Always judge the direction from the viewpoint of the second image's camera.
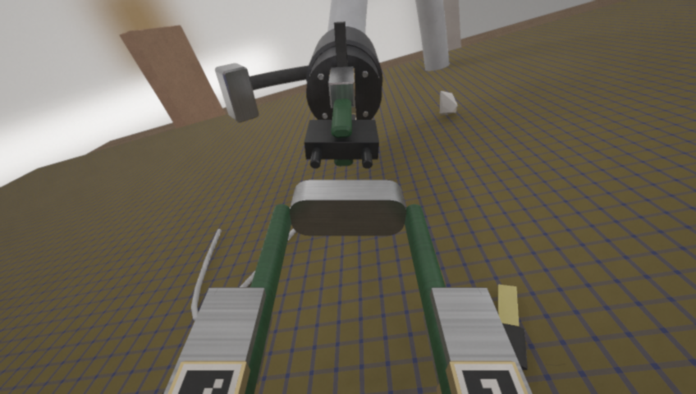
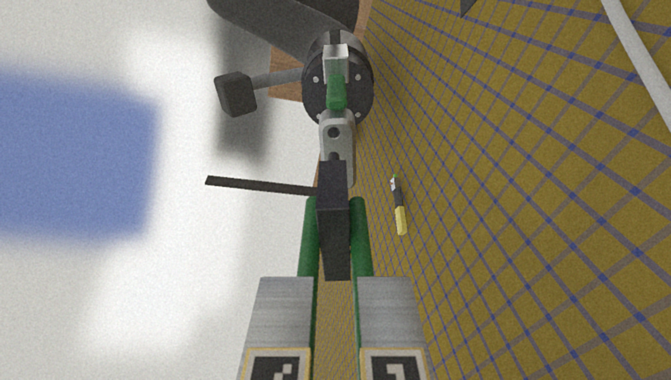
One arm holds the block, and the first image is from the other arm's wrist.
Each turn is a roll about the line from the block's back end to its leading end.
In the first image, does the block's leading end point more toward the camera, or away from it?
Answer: Toward
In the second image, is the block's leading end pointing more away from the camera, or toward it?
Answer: Away
